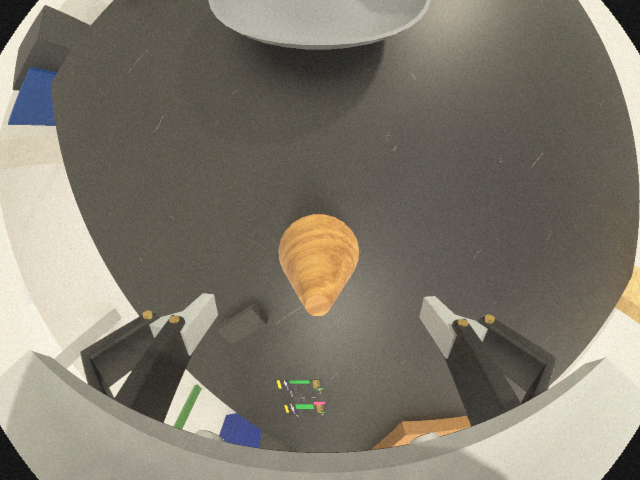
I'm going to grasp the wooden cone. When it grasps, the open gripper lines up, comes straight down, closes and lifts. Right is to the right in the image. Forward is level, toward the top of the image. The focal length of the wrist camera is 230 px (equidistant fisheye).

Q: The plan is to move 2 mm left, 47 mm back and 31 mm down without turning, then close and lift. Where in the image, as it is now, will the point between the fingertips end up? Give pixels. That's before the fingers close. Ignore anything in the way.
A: (316, 343)

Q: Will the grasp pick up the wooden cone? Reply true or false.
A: false

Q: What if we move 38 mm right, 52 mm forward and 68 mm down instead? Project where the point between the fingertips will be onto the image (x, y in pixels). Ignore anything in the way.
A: (373, 189)

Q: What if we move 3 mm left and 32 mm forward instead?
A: (310, 244)
